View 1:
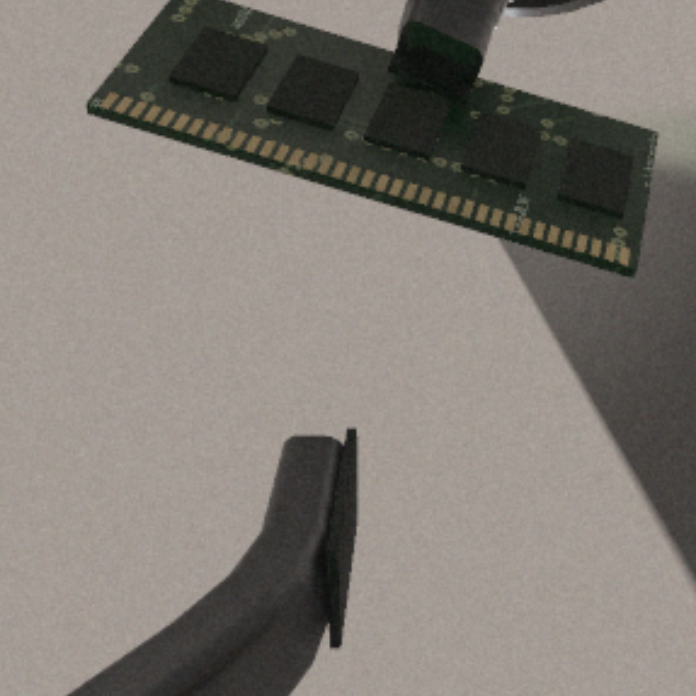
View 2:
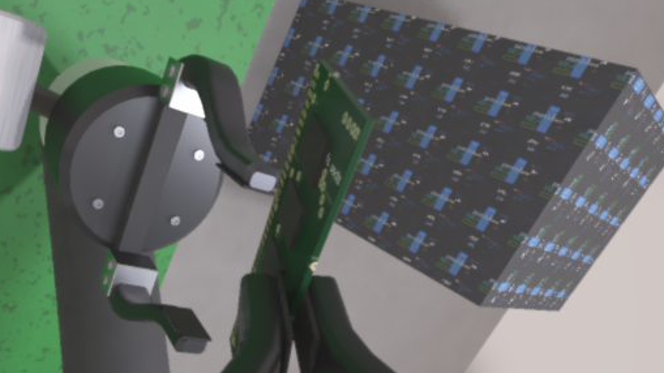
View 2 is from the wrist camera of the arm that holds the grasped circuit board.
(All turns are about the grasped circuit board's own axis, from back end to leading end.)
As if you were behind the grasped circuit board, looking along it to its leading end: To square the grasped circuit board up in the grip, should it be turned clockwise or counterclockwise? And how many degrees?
9° counterclockwise

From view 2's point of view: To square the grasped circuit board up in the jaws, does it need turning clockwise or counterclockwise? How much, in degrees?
9° counterclockwise
